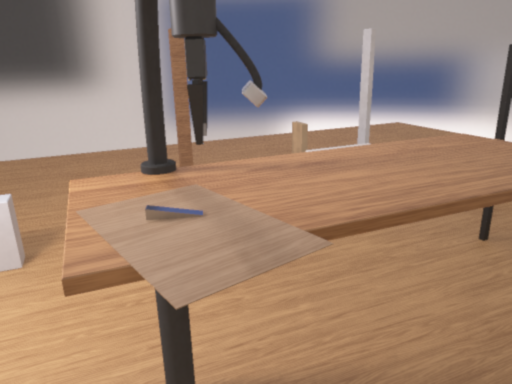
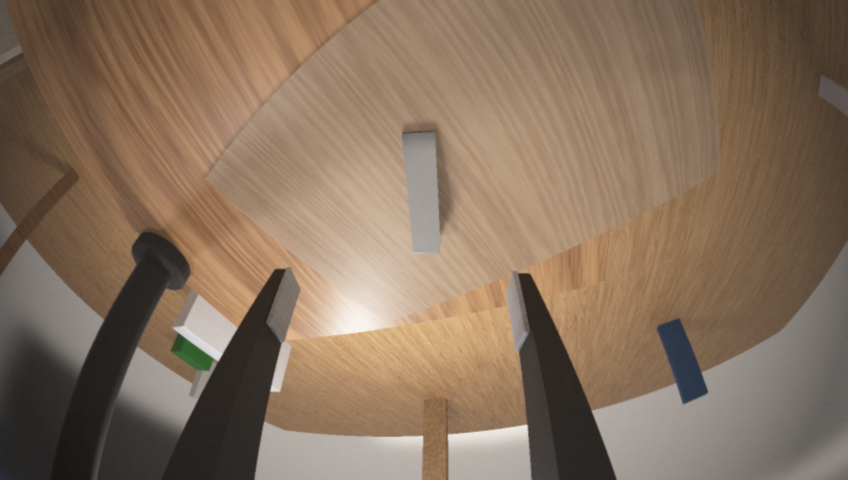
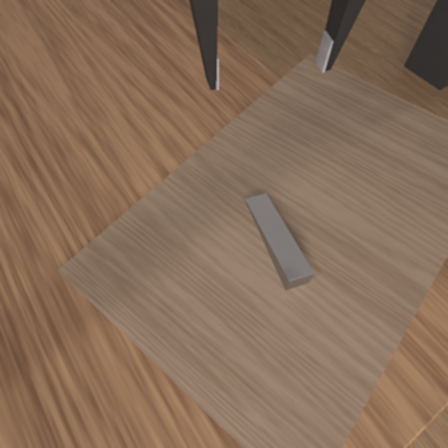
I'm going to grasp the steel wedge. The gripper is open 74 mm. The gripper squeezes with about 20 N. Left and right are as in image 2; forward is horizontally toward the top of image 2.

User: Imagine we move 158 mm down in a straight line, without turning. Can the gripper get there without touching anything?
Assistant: No
